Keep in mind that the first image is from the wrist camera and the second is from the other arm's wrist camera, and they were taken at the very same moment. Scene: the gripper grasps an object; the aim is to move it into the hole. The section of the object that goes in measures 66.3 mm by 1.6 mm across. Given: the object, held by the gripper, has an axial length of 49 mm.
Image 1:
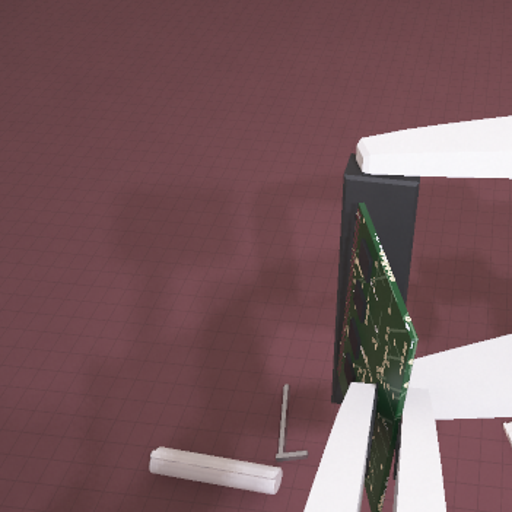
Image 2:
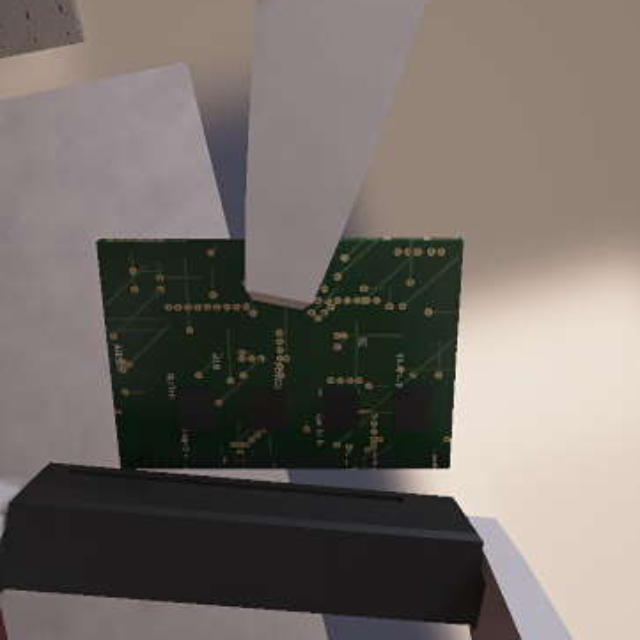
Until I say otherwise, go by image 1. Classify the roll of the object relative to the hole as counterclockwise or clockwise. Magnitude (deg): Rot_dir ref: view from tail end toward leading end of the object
2 degrees clockwise
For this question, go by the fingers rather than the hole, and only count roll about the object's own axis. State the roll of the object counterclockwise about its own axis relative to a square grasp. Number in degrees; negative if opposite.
-3
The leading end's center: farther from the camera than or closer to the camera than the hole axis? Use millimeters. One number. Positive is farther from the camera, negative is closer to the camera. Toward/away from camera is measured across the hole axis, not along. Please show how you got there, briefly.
Image 1: leading end at (349, 294), hole at (353, 311)
Image 2: leading end at (284, 467), hole at (236, 485)
Let g be the gap along the axis, d the offset away from image 1's camera, and s the offset to the right in image 1
s ≈ -2.3 mm
In image 1 it looks -4.6 mm out along the axis: 0.62 g + 0.78 d + 0.01 s = -4.6
In image 2 it looks 4.2 mm out along the axis: 0.95 g + 0.05 d - 0.31 s = 4.2
Solving: g = 4.2 mm, d = -9.2 mm
Final answer: -9.2
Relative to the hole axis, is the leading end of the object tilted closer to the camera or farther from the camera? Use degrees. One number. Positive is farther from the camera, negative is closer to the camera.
-4
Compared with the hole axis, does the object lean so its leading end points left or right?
left
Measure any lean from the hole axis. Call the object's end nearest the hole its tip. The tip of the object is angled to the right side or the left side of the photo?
It is angled to the left side.
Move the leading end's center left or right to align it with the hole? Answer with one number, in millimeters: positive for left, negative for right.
-2.3
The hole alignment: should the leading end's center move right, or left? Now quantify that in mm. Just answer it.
2.3 mm right
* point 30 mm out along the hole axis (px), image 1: (338, 383)
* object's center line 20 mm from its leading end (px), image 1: (364, 345)
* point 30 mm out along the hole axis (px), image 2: (251, 336)
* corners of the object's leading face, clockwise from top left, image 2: (128, 464), (442, 464), (443, 469), (126, 469)
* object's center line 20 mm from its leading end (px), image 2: (282, 380)
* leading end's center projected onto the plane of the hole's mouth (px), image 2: (282, 487)
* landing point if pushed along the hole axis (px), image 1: (351, 286)
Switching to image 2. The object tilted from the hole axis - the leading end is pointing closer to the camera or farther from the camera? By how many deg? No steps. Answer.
20 degrees farther
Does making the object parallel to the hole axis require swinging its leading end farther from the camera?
no
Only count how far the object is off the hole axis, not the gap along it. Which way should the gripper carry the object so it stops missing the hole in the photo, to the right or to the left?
It should carry it to the left.
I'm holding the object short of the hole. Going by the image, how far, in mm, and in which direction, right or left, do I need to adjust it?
9.3 mm, left
